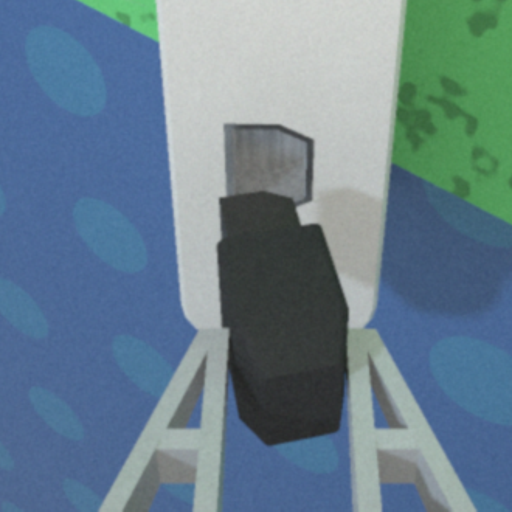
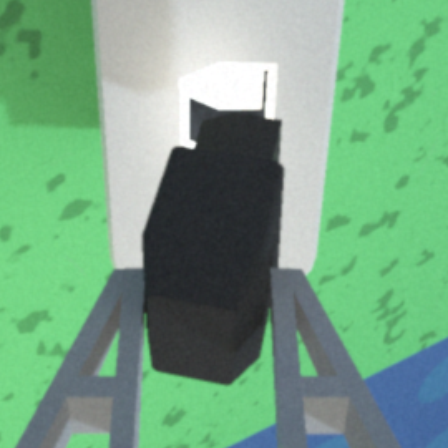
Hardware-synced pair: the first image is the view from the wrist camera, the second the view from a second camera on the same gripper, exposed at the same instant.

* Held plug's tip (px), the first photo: [256, 229]
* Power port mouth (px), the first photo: [269, 170]
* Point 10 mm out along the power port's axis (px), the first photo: [268, 218]
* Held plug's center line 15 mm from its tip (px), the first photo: [278, 311]
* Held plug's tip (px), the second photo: [240, 155]
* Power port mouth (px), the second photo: [227, 112]
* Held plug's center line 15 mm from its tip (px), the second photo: [218, 241]
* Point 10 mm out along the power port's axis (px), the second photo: [228, 163]
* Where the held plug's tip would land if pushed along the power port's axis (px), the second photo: [239, 102]
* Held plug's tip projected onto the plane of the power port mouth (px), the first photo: [258, 179]
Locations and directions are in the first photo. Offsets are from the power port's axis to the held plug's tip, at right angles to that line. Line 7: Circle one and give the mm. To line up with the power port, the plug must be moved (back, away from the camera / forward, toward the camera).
Forward, toward the camera, 2.0 mm
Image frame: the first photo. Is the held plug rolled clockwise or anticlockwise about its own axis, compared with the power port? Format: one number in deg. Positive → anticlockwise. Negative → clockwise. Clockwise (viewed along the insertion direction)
1
